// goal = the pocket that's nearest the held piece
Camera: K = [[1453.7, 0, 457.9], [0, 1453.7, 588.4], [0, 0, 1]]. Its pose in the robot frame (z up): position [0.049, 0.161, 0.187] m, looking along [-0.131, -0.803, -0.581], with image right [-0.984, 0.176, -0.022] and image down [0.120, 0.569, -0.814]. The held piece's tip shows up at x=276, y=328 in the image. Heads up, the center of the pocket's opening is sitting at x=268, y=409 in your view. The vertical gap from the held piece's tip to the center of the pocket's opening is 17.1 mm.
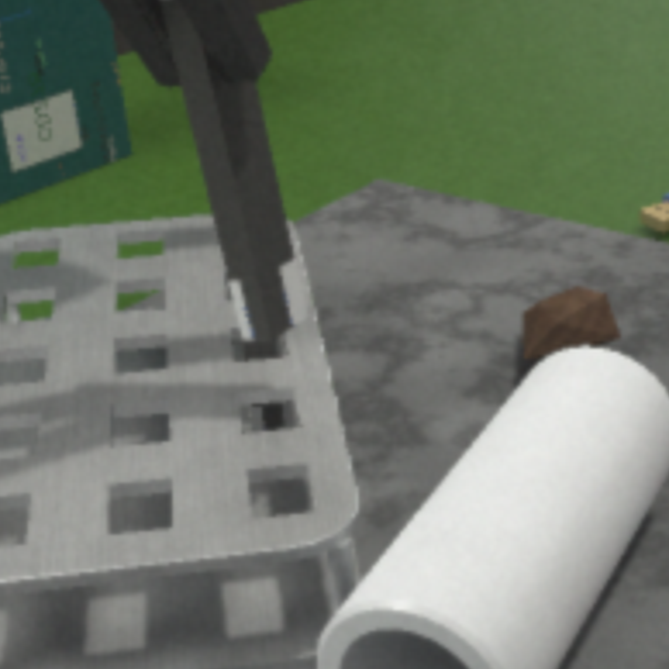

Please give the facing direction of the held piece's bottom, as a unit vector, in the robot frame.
[-0.12, 0.13, -0.98]

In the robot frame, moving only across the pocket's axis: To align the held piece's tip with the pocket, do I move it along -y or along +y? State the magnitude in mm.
+y, 5.2 mm

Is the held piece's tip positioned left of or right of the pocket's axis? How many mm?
Right, 3.5 mm

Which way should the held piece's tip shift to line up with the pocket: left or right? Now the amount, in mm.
Left, 3.5 mm

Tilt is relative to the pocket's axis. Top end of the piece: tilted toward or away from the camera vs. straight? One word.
away

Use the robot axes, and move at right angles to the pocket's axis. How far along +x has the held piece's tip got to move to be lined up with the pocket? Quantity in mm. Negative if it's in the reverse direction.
3.6

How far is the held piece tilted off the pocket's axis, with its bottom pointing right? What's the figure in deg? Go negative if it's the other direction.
7

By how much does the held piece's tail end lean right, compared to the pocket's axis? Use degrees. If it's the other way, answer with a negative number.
-7

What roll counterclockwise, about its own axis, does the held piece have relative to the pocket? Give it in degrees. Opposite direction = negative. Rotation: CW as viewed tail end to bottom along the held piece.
-38
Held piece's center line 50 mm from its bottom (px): x=222, y=97
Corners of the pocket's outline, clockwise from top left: x=237, y=392, x=293, y=386, x=301, y=427, x=242, y=433
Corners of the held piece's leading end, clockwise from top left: x=243, y=340, x=279, y=316, x=308, y=317, x=272, y=341
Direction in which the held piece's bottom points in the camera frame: [0.16, 0.86, 0.48]
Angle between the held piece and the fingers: 26 degrees
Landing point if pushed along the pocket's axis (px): x=283, y=397
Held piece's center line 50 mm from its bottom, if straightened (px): x=252, y=101
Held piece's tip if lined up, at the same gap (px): x=261, y=340
